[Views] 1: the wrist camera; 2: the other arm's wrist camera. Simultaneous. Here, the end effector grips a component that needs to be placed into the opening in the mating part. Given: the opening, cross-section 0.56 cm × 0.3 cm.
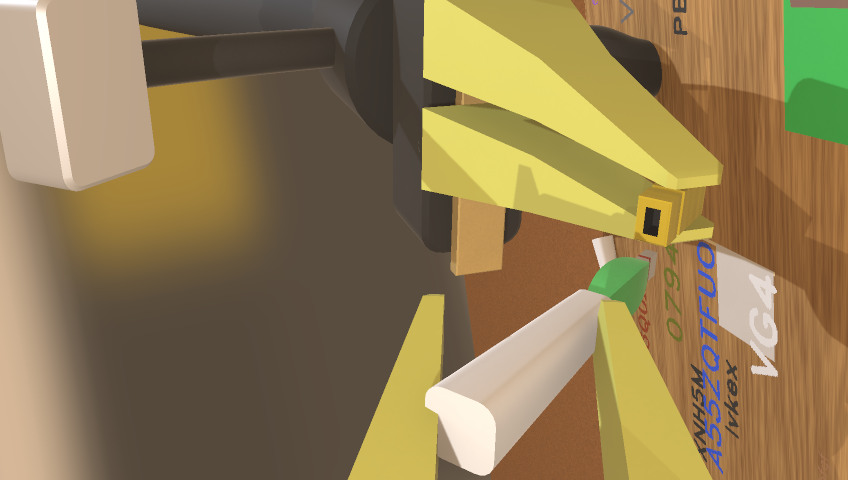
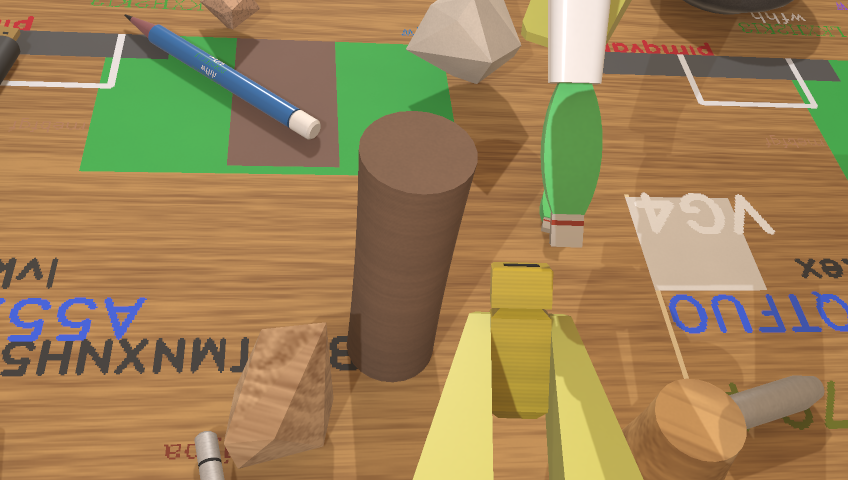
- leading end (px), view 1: [650, 261]
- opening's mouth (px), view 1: [651, 221]
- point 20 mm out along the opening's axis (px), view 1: [610, 257]
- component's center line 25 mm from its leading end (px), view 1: [593, 312]
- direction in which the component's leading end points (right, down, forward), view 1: [0.58, -0.32, 0.74]
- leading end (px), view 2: [565, 246]
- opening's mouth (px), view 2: [521, 265]
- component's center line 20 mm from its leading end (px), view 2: [572, 116]
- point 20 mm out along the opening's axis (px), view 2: [525, 135]
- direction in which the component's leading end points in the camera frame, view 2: [-0.03, 0.99, 0.15]
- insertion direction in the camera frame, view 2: [-0.02, 0.99, 0.12]
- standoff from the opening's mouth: 3 mm
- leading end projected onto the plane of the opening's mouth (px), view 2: [564, 264]
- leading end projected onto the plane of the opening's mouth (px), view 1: [655, 256]
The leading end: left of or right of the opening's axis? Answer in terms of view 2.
right
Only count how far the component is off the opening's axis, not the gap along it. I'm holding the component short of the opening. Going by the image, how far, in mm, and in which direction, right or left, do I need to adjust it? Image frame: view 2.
7 mm, left
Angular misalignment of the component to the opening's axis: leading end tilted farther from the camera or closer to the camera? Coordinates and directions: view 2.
farther
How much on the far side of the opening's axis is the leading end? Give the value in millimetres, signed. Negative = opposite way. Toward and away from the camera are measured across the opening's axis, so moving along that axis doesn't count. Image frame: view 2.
2
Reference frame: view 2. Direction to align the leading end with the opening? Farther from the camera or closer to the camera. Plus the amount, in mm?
2 mm closer
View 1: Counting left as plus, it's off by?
-2 mm
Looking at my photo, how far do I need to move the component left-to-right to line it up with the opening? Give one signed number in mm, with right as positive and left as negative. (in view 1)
-2 mm
